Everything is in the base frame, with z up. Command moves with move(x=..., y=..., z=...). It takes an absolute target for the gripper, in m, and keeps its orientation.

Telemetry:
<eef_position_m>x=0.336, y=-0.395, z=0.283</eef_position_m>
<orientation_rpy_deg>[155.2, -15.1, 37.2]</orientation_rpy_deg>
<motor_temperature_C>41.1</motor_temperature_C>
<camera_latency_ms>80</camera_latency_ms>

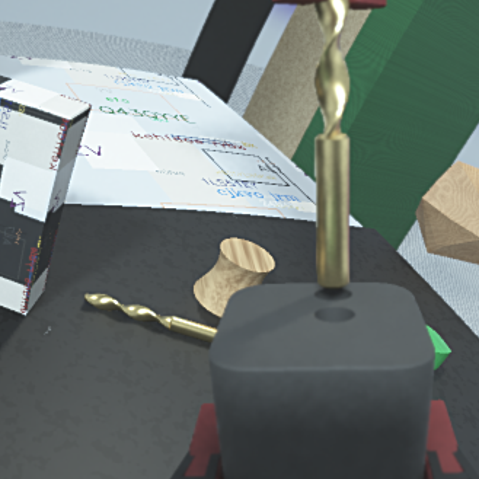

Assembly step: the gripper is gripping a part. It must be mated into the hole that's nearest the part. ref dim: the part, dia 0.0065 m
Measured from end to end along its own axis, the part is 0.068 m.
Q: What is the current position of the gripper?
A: x=0.336, y=-0.395, z=0.283
